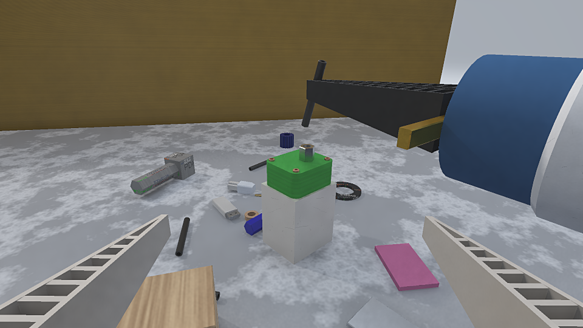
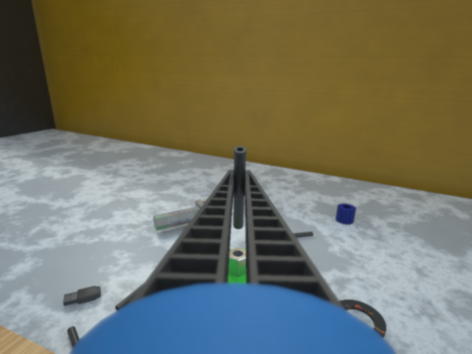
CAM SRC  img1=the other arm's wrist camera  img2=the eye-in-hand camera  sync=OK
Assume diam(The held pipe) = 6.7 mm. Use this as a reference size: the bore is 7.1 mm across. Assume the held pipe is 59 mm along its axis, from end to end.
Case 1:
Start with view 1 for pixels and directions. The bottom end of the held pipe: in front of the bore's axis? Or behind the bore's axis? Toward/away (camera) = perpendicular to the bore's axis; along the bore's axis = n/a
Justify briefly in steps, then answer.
View 1: leading end at (304, 125), bore at (307, 146)
View 2: leading end at (238, 225), bore at (237, 253)
Let g be the gap along the axis, d the offset away from view 1's camera, and s the offset to the right in view 1
s ≈ -2.6 mm
In view 1 it looks 18.6 mm out along the axis: 0.94 g + 0.33 d = 18.6
In view 2 it looks -0.2 mm across the axis (right is positive): 0.66 d + 0.75 s = -0.2
Solving: g = 18.9 mm, d = 2.7 mm
So: behind
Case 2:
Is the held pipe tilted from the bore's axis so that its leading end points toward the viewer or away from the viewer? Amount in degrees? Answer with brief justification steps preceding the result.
If it were straight, the held pipe would be seen about 75° from end-on
It's seen about 61° from end-on
Its tail end leans 75 - 61 = 14° toward the viewer, so its leading end points away from the viewer
So: away, 14°
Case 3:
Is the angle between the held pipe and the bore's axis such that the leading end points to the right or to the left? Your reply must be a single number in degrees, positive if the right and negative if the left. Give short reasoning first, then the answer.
Leading end at (304, 125)
50 mm back along its center line: (319, 72)
If it were straight, that would be at (306, 67)
The difference has a component of 12.9 px to the right
At about 1.23 px/mm, that's 12.9 / 1.23 = 10.5 mm
Its tail end leans asin(10.5 / 50) = 12° that way, so its leading end points to the left
So: -12
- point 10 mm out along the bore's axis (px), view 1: (307, 135)
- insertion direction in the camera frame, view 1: [-0.02, 0.92, 0.39]
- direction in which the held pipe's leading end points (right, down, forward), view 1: [-0.22, 0.77, 0.60]
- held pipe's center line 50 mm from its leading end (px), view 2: (239, 163)
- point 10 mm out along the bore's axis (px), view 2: (238, 240)
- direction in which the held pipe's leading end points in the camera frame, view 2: [-0.02, 0.78, 0.63]
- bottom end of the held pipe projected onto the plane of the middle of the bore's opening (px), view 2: (237, 250)
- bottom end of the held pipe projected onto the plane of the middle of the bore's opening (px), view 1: (304, 145)
